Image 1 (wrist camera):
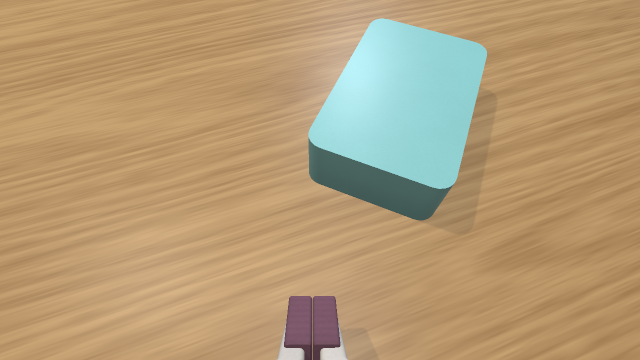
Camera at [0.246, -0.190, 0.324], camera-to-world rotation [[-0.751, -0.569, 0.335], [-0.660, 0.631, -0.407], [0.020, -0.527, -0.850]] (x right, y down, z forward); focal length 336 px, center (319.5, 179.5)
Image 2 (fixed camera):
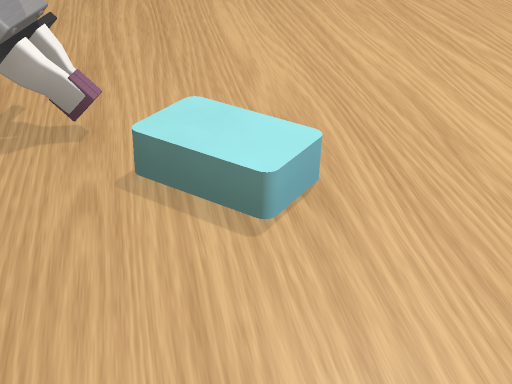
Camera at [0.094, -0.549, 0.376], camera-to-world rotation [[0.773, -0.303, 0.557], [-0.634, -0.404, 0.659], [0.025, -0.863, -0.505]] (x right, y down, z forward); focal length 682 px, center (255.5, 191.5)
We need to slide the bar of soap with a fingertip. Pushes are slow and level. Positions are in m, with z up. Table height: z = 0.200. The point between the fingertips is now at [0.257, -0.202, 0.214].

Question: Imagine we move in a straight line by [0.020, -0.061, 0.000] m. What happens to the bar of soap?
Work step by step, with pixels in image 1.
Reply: The push goes from [312, 325] to [377, 166].
In image 1, it goes mostly up.
The center of mass is at [399, 109].
The push's line passes through the center of mass.
Pushing up, through the center of mass, slides it with almost no turn.
Answer: It slides along with almost no turn.
